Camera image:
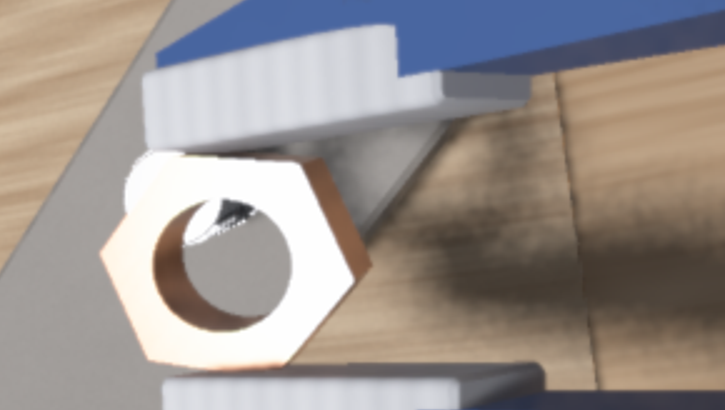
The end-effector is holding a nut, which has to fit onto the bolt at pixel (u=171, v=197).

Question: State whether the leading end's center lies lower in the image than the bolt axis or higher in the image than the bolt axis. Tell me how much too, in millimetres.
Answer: lower, 8.4 mm
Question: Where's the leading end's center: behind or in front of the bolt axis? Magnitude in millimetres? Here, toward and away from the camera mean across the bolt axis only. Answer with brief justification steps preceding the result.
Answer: Leading end at [249, 252], bolt at [171, 197]
Gap along the axis ≈ 21.9 mm
Pushed straight on, it lands at [300, 228]
Its miss has a component of 108.4 px toward the viewer
Scale that way ≈ 9.25 px/mm
Offset = 108.4 / 9.25 = 11.7 mm
Answer: in front, 11.7 mm
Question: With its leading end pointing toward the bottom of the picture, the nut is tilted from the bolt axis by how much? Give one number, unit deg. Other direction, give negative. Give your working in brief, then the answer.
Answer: Leading end at [249, 252]
10 mm back along its center line: [220, 266]
If it were straight, that would be at [220, 266]
The difference has a component of 0.0 px toward the top of the picture
At about 10.97 px/mm, that's 0.0 / 10.97 = 0.0 mm
Its back end leans asin(0.0 / 10) = 0° that way
Answer: 0
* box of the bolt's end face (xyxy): [122, 147, 223, 246]
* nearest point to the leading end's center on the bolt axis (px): [107, 216]
